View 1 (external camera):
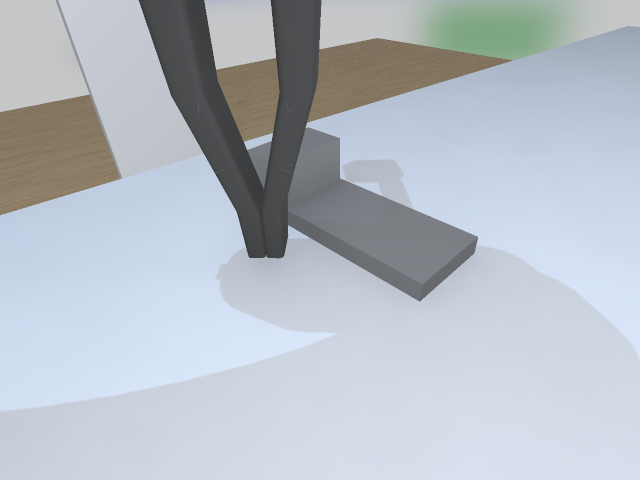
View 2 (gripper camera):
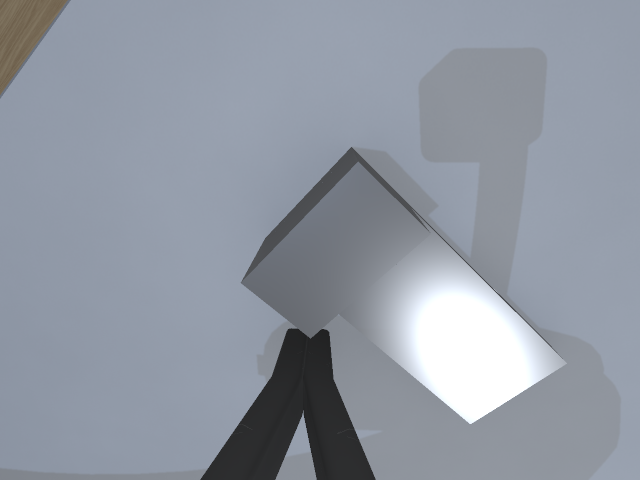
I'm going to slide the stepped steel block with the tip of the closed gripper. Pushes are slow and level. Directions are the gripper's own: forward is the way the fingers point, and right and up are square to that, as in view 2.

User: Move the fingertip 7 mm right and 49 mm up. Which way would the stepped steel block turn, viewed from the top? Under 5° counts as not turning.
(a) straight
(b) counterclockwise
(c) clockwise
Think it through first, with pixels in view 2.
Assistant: The push goes from [308, 349] to [325, 250].
In view 2, it goes mostly up.
The center of mass is at [390, 282]. Projected to the push's height, it's at [388, 274].
The push's line passes left of the center of mass.
Pushing up, left of the center of mass, turns it clockwise.
Answer: c

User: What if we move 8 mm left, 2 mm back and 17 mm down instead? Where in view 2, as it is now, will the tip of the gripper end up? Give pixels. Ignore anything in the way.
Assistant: [290, 381]
